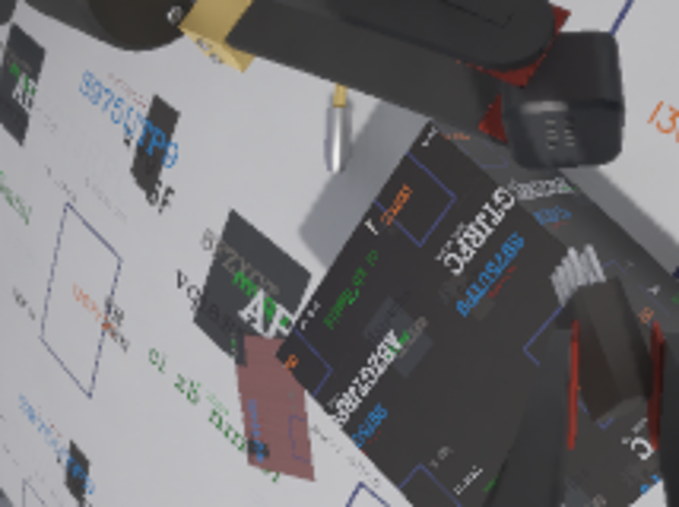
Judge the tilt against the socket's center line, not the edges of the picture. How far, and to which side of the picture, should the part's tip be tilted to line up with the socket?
17° to the right
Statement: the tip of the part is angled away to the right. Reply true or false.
false
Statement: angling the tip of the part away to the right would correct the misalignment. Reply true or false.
true
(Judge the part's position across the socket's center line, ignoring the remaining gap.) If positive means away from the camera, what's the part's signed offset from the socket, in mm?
+2.7 mm
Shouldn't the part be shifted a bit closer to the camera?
Yes
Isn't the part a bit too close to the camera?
No
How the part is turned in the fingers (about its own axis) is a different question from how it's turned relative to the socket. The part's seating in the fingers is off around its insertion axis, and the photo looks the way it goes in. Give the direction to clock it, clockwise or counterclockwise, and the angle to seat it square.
counterclockwise, 20°
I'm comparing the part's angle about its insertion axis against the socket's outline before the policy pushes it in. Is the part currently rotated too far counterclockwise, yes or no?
No.
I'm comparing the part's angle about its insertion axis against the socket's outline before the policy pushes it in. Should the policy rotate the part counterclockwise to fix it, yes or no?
Yes.
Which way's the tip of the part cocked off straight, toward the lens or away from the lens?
Away
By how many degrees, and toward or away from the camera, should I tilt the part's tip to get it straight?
6 degrees, toward the camera.
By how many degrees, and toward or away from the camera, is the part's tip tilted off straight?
6 degrees, away from the camera.
